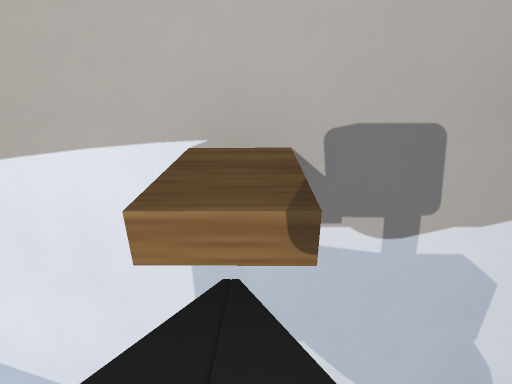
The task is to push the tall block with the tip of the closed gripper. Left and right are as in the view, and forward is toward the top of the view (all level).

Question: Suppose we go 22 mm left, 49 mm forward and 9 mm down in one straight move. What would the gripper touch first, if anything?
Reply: The tall block
